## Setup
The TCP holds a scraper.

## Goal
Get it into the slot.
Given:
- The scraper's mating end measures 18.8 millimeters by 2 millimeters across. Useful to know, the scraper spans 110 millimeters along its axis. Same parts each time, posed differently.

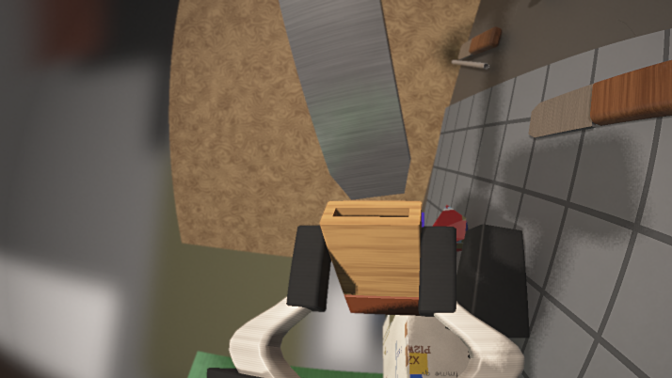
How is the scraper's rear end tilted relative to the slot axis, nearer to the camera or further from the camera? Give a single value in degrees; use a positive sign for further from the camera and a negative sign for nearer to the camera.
6
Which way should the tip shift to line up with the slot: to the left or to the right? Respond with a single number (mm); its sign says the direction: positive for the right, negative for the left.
-2.3
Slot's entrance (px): (370, 212)

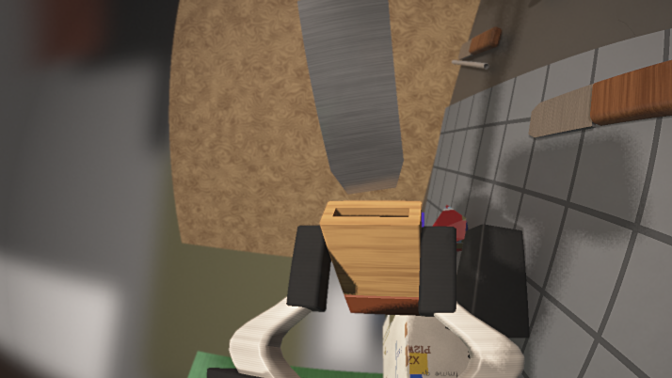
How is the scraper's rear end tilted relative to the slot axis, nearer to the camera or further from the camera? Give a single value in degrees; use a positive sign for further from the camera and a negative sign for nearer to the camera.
5
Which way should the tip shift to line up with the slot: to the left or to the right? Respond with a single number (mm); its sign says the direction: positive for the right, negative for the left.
-1.2
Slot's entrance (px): (370, 212)

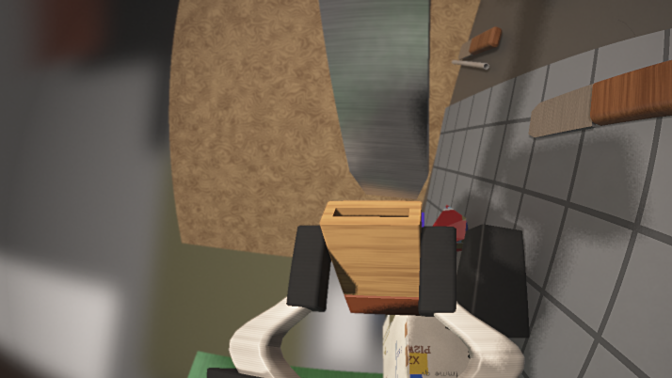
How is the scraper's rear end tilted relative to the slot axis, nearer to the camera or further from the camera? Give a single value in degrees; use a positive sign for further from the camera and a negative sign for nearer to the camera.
-8
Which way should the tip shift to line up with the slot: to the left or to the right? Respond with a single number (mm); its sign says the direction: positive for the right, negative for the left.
-5.9
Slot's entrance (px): (370, 212)
